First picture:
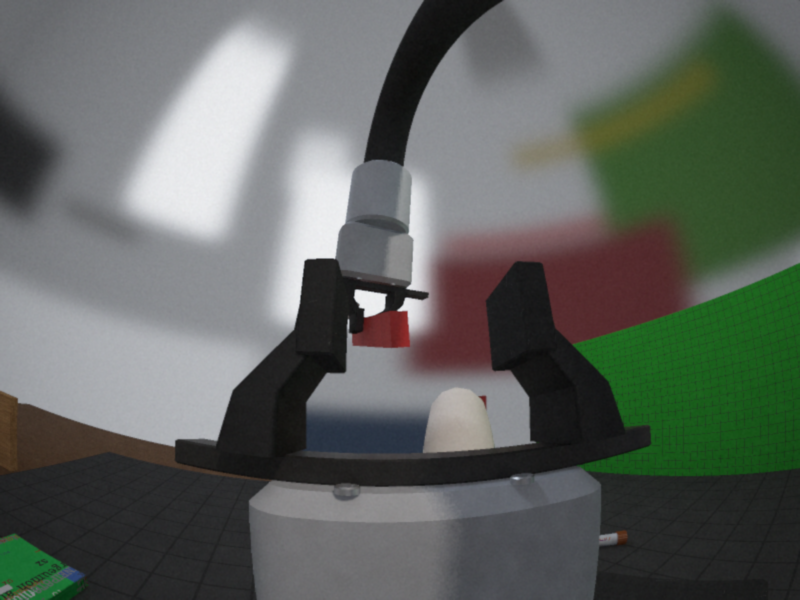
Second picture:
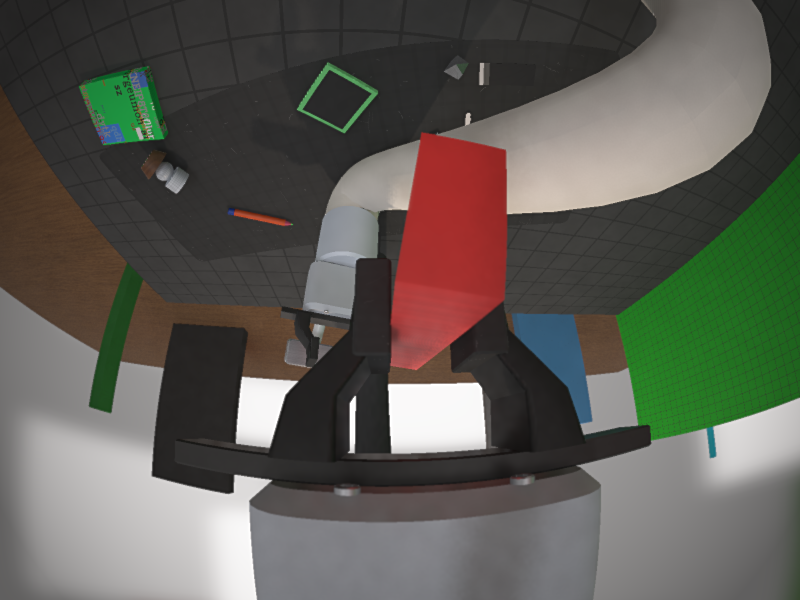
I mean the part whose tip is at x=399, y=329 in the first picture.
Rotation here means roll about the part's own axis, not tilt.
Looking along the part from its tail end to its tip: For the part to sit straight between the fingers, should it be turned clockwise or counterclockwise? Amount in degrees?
10 degrees counterclockwise
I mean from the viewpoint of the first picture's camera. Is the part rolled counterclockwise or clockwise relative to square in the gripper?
counterclockwise
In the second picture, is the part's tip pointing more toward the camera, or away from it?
away
